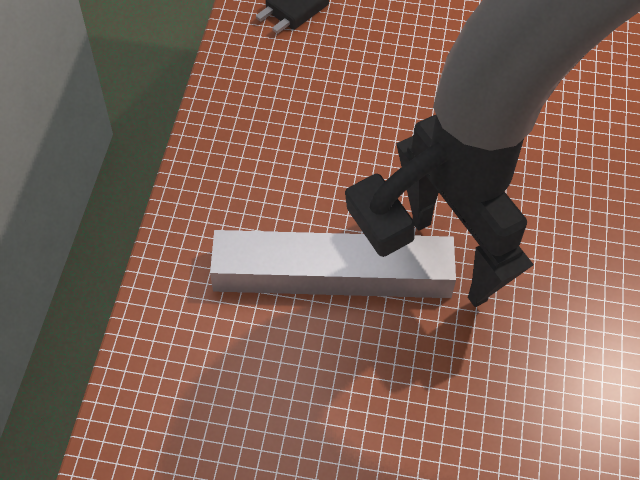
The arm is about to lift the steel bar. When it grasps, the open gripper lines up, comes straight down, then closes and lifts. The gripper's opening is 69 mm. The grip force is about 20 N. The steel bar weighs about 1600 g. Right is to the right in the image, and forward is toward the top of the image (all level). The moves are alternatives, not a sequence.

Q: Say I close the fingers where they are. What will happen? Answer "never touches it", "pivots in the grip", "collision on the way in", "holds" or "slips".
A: slips

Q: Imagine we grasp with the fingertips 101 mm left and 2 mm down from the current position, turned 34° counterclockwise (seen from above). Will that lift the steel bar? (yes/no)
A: no

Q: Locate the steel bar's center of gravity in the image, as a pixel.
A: (333, 264)

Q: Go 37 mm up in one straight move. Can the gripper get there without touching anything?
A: Yes
